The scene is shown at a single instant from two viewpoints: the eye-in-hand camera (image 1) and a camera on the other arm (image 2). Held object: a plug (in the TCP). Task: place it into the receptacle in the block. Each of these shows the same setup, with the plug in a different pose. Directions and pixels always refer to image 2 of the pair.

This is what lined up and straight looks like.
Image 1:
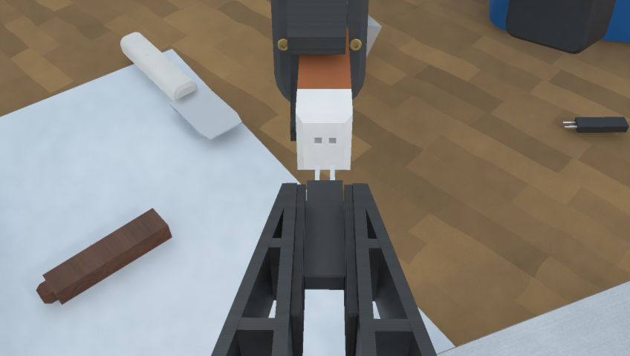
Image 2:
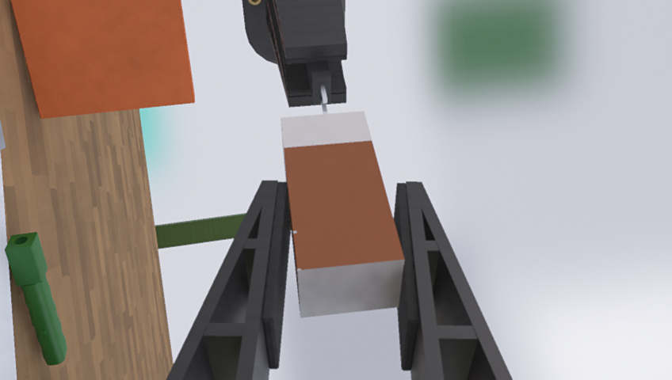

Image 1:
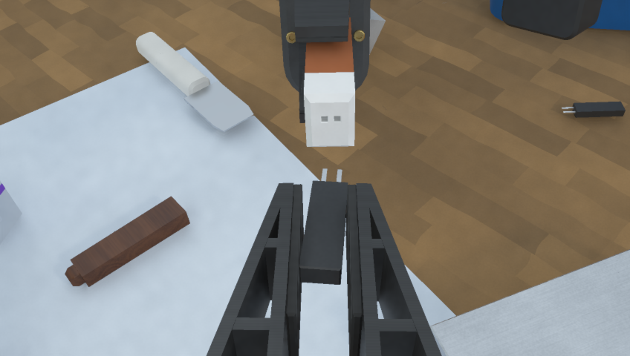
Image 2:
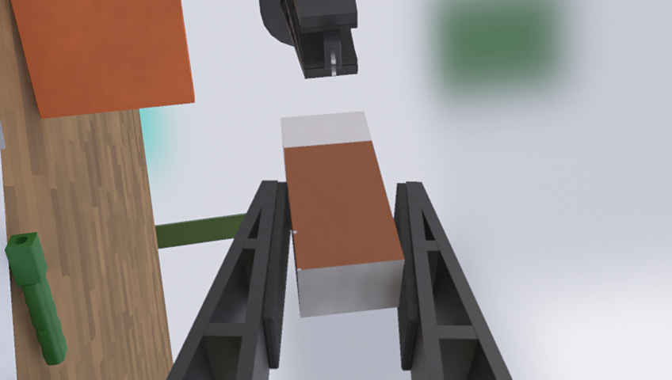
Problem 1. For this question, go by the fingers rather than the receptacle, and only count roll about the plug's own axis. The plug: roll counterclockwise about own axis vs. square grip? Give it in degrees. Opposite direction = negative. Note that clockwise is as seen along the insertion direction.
0
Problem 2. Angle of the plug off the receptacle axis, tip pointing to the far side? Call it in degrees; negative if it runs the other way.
-5
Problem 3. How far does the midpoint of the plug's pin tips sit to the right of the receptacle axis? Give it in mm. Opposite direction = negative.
+4
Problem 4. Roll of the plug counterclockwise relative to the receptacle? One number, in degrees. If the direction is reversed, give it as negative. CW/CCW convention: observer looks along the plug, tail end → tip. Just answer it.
-2
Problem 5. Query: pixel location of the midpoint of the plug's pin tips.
(333, 67)
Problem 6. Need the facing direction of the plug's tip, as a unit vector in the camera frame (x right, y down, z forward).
[0.04, 0.63, -0.77]
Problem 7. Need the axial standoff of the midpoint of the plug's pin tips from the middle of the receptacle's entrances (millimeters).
26 mm
